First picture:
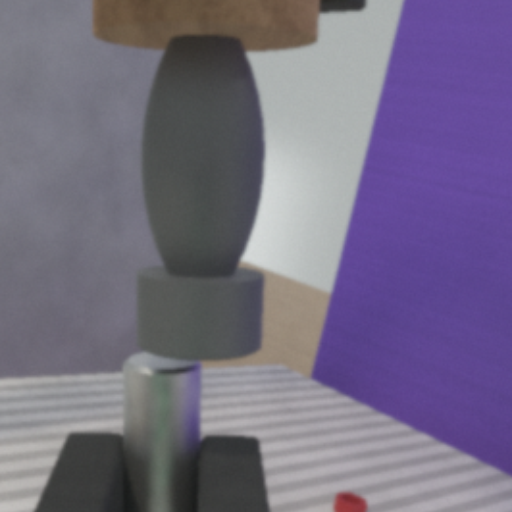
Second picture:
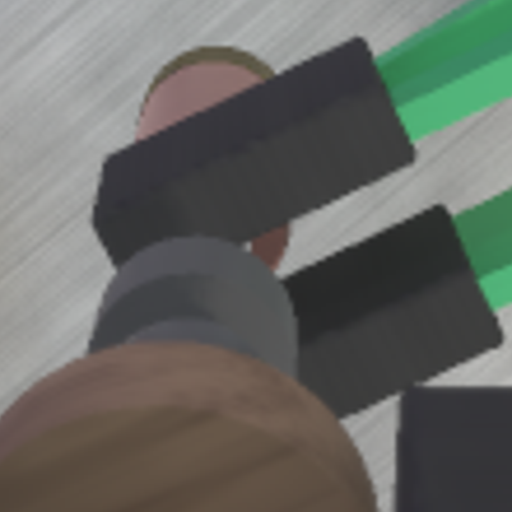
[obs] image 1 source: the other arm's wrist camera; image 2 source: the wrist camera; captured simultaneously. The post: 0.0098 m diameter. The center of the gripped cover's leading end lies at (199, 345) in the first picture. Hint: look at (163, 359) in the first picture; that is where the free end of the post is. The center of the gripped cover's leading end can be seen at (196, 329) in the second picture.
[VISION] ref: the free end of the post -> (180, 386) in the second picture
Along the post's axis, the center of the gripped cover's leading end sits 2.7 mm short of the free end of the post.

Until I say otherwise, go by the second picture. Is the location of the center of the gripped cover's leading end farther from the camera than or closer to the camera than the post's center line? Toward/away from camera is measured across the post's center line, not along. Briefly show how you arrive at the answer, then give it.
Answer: The second picture: leading end at (196, 329), post at (180, 386)
The first picture: leading end at (199, 345), post at (163, 359)
Let g be the gap along the axis, d the offset away from the second picture's camera, and s the offset to the right in the second picture
s ≈ 0.6 mm
In the second picture it looks -4.3 mm out along the axis: 0.38 g + 0.93 d = -4.3
In the first picture it looks 1.7 mm out along the axis: 0.97 g + 0.15 d - 0.2 s = 1.7
Solving: g = 2.8 mm, d = -5.8 mm
Answer: closer
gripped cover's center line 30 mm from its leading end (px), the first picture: (204, 84)
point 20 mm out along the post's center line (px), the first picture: (164, 197)
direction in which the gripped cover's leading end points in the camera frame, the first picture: [-0.02, 0.98, 0.22]
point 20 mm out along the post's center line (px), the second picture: (165, 498)
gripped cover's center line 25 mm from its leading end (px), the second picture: (178, 469)
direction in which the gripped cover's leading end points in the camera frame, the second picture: [-0.01, -0.26, 0.97]
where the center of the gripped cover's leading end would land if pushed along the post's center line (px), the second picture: (197, 317)
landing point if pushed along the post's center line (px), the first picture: (198, 368)
